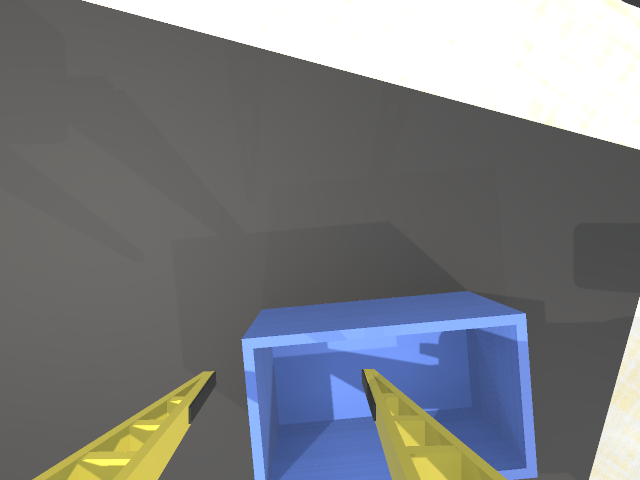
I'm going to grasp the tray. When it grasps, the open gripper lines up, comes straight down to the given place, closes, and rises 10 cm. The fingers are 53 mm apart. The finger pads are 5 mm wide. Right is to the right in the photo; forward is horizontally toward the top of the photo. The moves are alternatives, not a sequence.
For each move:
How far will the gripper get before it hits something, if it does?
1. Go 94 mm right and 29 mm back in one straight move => All the way
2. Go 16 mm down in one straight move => All the way
